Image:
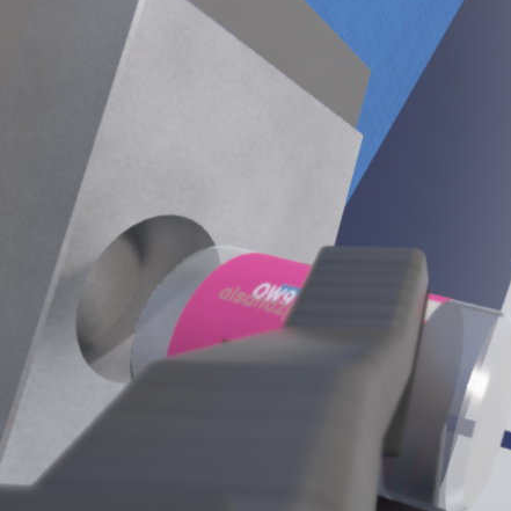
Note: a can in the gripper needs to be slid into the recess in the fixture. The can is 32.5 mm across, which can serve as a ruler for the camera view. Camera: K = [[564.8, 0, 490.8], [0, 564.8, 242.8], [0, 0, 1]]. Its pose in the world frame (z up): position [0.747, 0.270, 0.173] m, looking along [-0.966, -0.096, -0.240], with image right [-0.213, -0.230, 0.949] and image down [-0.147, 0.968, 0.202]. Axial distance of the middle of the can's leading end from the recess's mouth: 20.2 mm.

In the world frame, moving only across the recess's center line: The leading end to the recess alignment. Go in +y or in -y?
-y
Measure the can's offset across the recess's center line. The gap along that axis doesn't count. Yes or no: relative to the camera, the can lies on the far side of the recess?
No
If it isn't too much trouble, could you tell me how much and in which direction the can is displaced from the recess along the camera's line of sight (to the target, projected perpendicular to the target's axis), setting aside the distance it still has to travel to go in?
10 mm toward the camera
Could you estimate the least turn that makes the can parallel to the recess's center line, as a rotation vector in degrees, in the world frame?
[0, 0, 0]
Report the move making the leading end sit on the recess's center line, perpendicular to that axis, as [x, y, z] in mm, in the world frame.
[-10.8, -1.6, 0.0]
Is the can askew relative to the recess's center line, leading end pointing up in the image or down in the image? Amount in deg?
Up, 0.1 deg
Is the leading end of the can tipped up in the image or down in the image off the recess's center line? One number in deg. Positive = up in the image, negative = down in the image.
0.1
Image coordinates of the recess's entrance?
(158, 298)
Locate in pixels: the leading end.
(198, 329)
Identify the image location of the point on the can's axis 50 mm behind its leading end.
(451, 402)
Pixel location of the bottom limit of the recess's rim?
(121, 383)
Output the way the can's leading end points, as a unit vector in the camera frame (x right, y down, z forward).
[-0.95, -0.20, 0.24]
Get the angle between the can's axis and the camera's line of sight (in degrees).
51.8 deg
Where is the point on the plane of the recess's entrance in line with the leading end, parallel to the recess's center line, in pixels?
(112, 304)
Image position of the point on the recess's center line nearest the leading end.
(239, 321)
